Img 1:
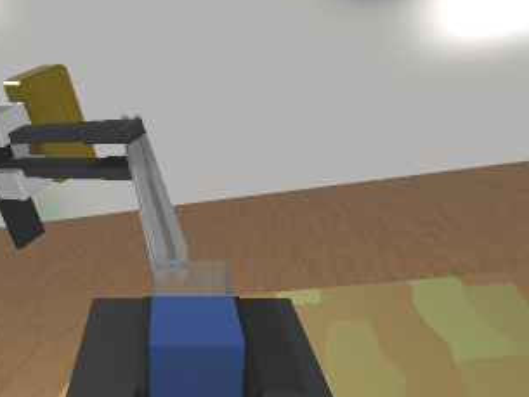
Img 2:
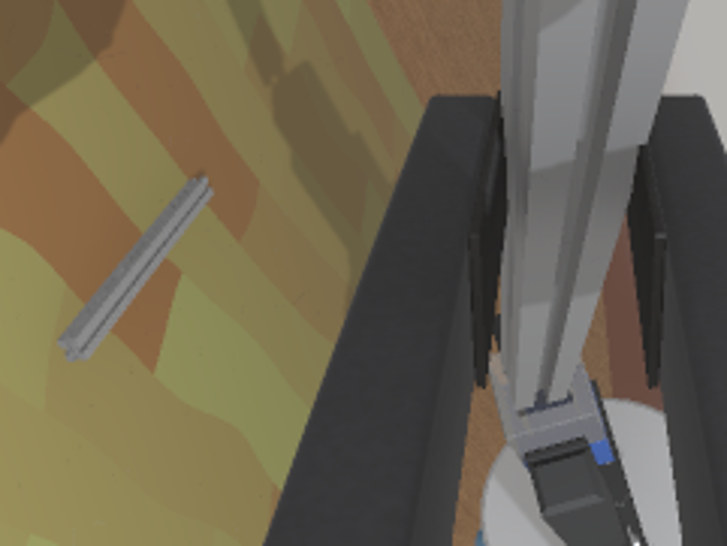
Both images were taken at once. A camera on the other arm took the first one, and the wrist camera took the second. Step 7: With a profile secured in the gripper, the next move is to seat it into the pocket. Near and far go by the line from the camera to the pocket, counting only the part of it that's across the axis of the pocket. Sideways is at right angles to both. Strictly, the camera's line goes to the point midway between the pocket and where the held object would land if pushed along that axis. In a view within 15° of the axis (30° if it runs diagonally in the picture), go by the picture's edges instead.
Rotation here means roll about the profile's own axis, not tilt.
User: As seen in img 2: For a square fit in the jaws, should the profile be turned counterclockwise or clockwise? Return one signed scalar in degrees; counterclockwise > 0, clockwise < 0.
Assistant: -15

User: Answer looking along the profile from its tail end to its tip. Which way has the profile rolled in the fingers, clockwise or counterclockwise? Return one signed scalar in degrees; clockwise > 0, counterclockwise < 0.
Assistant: -15

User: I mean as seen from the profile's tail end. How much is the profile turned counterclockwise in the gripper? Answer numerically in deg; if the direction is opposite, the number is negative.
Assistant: 15

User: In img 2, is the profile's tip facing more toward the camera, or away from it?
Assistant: Away
